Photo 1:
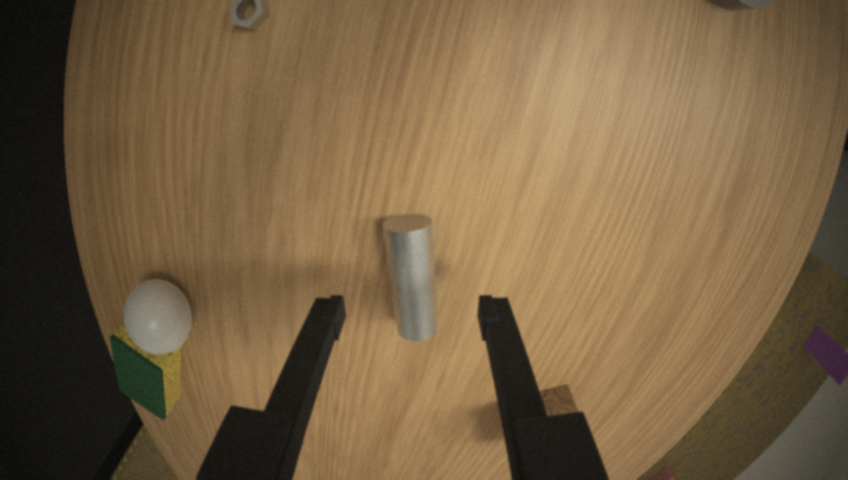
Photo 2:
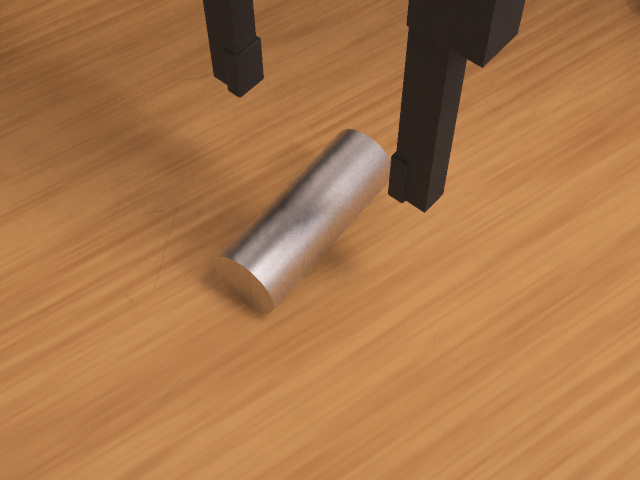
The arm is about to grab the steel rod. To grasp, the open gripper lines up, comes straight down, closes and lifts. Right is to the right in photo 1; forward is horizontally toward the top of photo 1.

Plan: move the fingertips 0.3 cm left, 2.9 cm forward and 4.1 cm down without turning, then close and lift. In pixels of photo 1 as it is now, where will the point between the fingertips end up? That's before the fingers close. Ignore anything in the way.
[408, 217]

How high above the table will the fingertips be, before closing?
1.1 cm

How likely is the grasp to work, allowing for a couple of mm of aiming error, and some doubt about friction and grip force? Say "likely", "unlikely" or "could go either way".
likely

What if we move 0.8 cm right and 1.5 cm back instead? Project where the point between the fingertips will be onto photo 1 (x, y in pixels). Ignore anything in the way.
[428, 331]

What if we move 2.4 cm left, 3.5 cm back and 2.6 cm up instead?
[360, 395]
